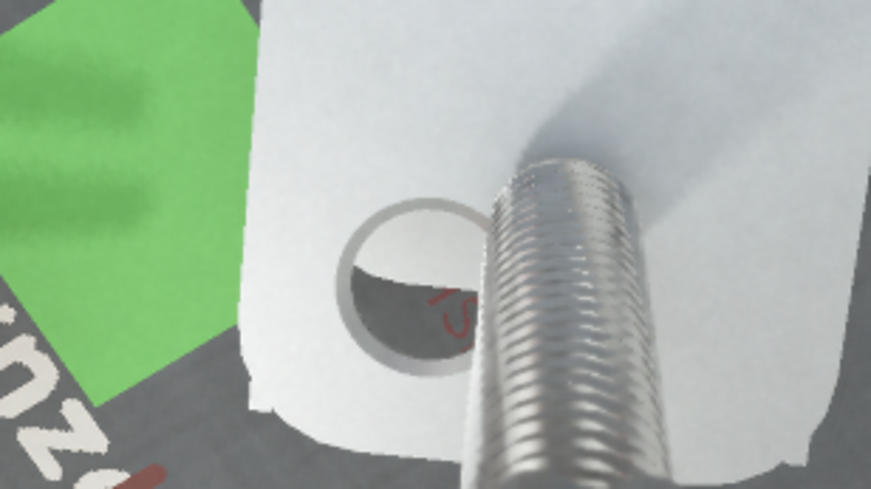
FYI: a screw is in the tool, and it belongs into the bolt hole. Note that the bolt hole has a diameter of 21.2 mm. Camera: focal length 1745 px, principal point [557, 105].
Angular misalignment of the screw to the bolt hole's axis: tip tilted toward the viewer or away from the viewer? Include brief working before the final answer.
Tip at [564, 226]
50 mm back along its center line: [566, 409]
If it were straight, that would be at [569, 368]
The difference has a component of 41.9 px away from the viewer
At about 9.39 px/mm, that's 41.9 / 9.39 = 4.5 mm
Its tail end leans asin(4.5 / 50) = 5° that way, so its tip points toward the viewer
=> Toward
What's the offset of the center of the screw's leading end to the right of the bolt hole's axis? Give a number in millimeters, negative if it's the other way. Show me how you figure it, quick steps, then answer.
Tip at [564, 226], bolt hole at [429, 288]
Gap along the axis ≈ 7.3 mm
Pushed straight in, it lands at [564, 211]
Its miss has a component of 126.4 px to the right
Scale that way ≈ 7.54 px/mm
Offset = 126.4 / 7.54 = 16.8 mm
=> 16.8
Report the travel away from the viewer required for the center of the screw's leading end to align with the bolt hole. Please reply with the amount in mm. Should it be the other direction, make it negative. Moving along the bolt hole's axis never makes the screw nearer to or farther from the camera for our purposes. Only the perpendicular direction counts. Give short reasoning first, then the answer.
Tip at [564, 226], bolt hole at [429, 288]
Gap along the axis ≈ 7.3 mm
Pushed straight in, it lands at [564, 211]
Its miss has a component of 89.8 px toward the viewer
Scale that way ≈ 7.22 px/mm
Offset = 89.8 / 7.22 = 12.4 mm
=> 12.4
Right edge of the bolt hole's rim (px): [508, 296]
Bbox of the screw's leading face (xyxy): [494, 160, 634, 291]
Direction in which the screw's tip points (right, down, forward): [0.00, -0.30, 0.95]
